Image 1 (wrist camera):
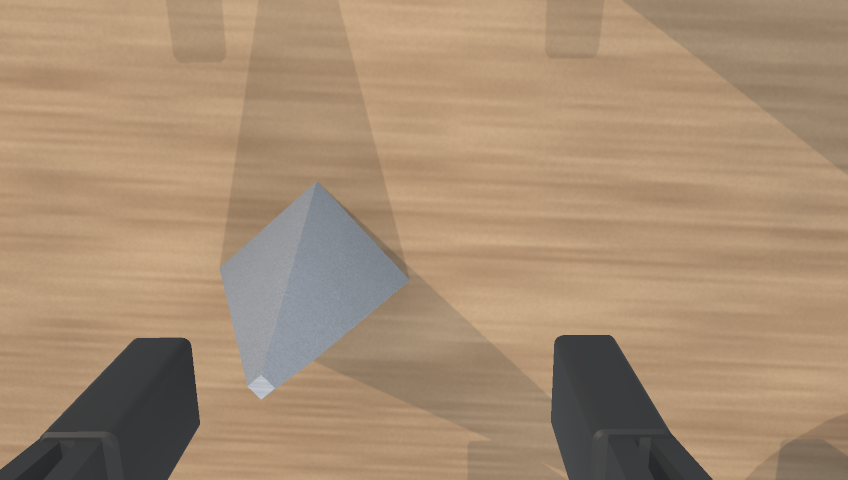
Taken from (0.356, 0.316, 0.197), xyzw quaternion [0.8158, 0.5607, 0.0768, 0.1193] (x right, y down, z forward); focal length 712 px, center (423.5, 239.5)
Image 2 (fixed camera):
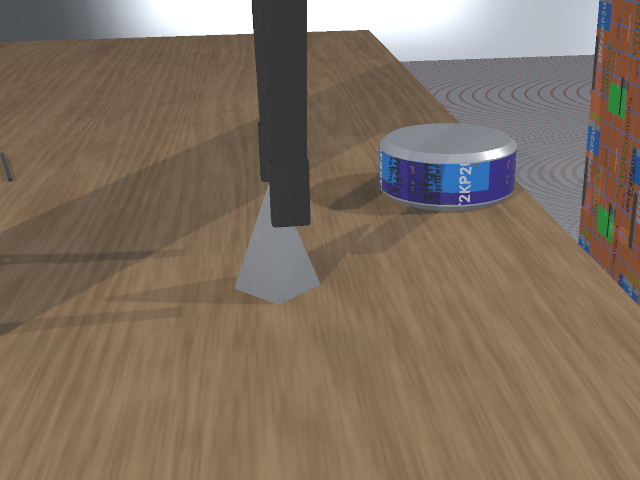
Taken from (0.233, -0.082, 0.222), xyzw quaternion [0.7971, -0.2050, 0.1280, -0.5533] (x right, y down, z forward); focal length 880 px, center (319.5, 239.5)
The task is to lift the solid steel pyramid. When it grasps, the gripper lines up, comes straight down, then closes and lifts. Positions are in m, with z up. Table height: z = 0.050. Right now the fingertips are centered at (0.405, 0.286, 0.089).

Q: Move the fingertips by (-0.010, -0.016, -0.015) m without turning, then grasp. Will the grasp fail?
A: No
